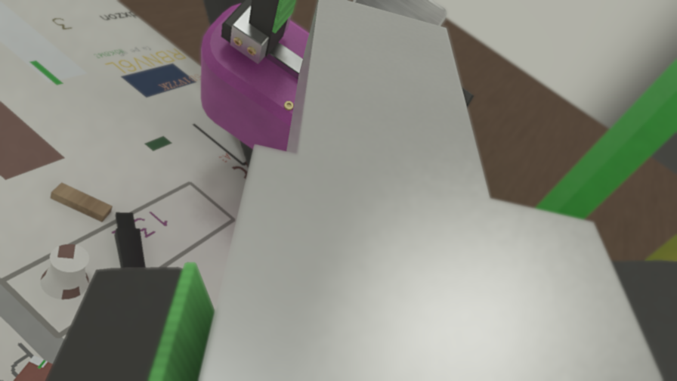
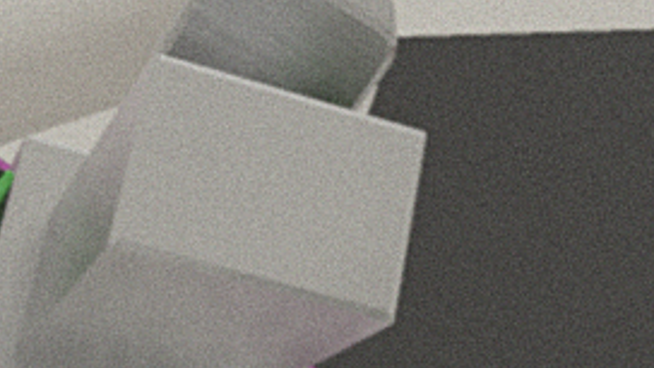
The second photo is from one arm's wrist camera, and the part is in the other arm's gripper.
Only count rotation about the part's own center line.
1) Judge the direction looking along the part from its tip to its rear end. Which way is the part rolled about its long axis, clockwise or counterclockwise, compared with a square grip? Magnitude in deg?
Counterclockwise, 19.1 deg
